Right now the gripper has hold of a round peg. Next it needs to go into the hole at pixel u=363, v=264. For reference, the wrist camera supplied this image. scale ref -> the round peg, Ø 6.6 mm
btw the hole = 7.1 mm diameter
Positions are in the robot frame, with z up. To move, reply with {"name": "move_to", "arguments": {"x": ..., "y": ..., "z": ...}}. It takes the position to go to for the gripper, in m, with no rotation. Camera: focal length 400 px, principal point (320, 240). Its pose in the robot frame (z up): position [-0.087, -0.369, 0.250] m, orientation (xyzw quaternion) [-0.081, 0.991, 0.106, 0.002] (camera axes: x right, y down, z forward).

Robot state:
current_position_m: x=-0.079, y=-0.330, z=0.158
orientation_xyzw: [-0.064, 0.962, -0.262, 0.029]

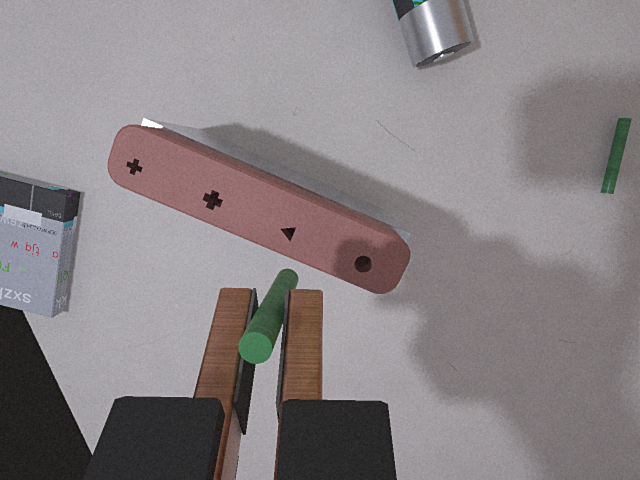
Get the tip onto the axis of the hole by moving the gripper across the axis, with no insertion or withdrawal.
{"name": "move_to", "arguments": {"x": -0.106, "y": -0.328, "z": 0.158}}
